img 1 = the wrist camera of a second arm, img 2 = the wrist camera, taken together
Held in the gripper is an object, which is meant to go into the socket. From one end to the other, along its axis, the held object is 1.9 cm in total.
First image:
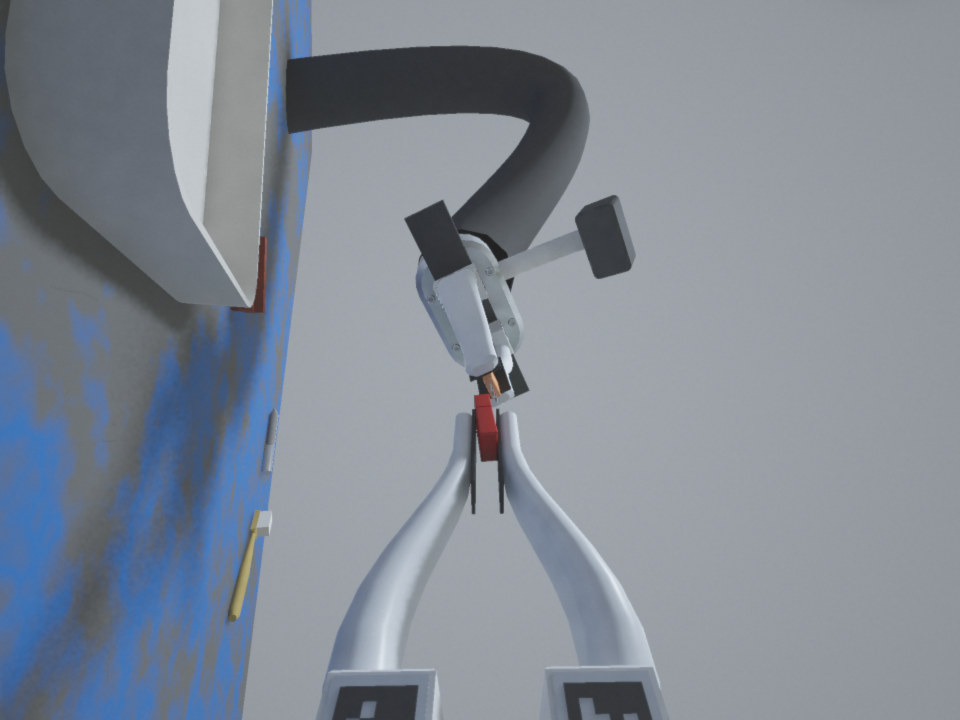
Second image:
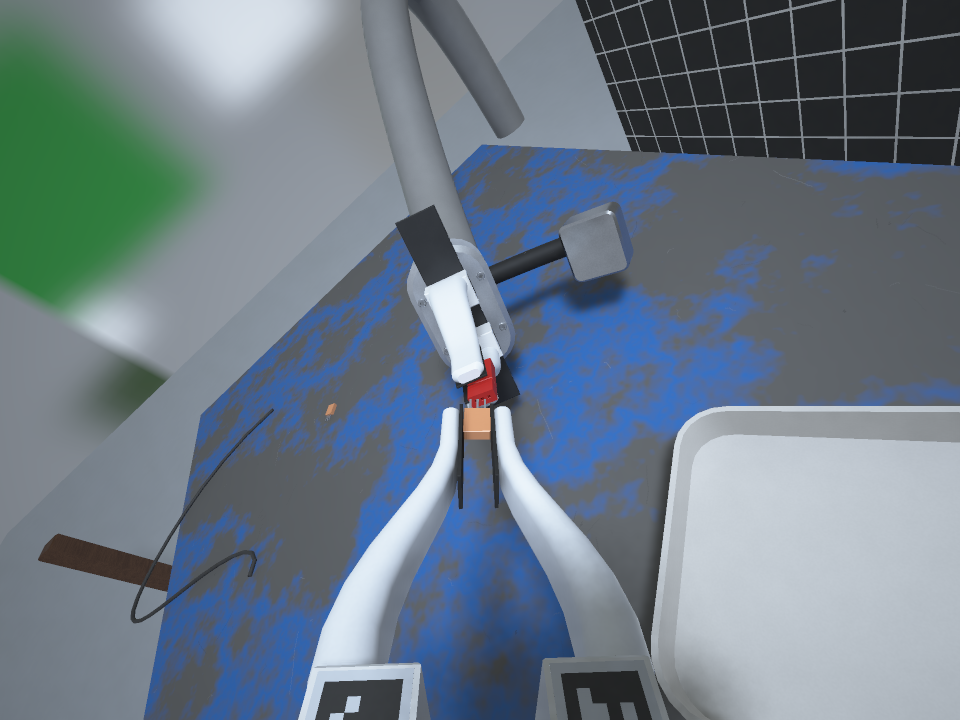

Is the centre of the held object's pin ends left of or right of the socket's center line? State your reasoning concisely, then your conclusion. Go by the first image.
Leading end at (494, 396), socket at (481, 407)
Gap along the axis ≈ 7.0 mm
Pushed straight in, it lands at (496, 406)
Its miss has a component of 14.6 px right
Scale that way ≈ 2.9 px/mm
Offset = 14.6 / 2.9 = 5.0 mm
Answer: Right
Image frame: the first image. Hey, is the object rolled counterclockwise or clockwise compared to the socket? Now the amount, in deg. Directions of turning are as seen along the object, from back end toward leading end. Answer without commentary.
Clockwise, 22°
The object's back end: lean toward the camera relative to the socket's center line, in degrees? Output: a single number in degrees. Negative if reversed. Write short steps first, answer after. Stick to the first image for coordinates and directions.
Leading end at (494, 396)
10 mm back along its center line: (491, 385)
If it were straight, that would be at (491, 384)
The difference has a component of 0.7 px away from the camera
At about 2.33 px/mm, that's 0.7 / 2.33 = 0.3 mm
Its back end leans asin(0.3 / 10) = 2° that way, so its leading end points toward the camera
Answer: -2
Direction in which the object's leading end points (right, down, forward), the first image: [0.08, 0.38, -0.92]
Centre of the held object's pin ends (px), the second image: (477, 399)
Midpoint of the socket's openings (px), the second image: (482, 399)
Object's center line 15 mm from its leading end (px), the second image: (476, 426)
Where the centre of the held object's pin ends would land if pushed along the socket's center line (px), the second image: (477, 388)
